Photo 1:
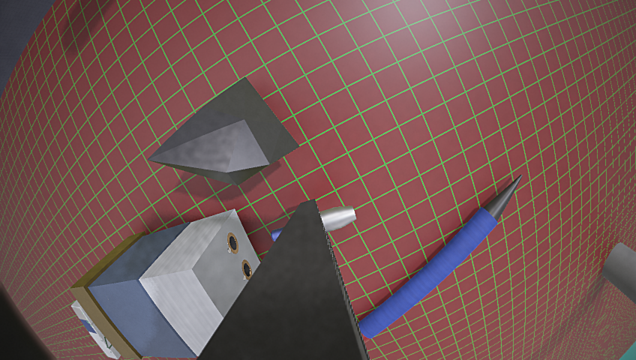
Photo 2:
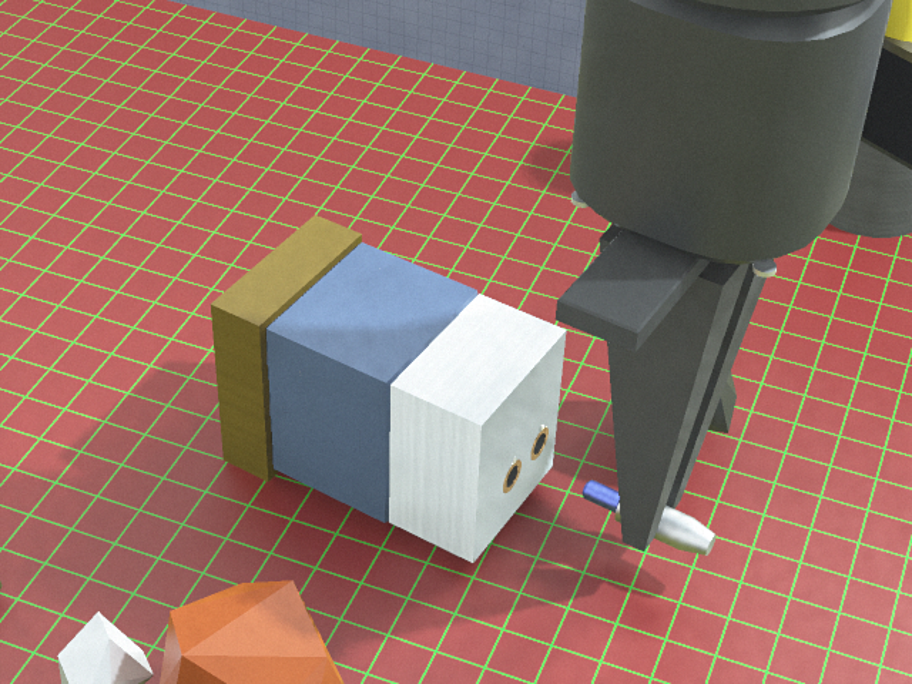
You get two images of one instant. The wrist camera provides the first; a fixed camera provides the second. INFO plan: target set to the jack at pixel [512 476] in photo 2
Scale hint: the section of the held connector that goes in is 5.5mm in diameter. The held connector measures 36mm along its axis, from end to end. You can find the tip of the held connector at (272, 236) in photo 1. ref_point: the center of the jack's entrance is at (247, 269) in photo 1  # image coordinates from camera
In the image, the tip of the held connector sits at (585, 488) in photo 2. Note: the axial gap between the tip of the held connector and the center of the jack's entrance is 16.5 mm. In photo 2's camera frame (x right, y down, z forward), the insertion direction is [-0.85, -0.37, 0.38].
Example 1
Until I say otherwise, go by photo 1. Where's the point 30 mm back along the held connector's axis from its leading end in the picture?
(339, 217)
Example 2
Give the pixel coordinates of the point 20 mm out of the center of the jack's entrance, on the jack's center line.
(288, 260)
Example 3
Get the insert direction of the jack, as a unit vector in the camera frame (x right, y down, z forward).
[-0.95, 0.30, 0.09]
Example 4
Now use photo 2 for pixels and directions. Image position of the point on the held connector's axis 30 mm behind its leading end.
(688, 534)
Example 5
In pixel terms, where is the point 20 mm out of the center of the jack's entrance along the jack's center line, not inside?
(579, 507)
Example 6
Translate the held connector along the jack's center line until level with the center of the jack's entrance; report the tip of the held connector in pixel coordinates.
(531, 463)
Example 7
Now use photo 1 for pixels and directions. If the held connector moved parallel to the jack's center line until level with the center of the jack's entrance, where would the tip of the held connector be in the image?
(239, 245)
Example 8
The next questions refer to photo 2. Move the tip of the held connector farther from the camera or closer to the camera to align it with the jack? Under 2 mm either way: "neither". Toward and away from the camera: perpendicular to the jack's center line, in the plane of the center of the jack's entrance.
closer
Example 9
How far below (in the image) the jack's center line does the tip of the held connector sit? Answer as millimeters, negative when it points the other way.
-5.2
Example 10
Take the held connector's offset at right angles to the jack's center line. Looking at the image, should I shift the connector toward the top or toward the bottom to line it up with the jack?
Shift it toward the bottom of the image.
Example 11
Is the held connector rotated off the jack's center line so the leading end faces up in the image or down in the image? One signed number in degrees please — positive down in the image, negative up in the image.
0
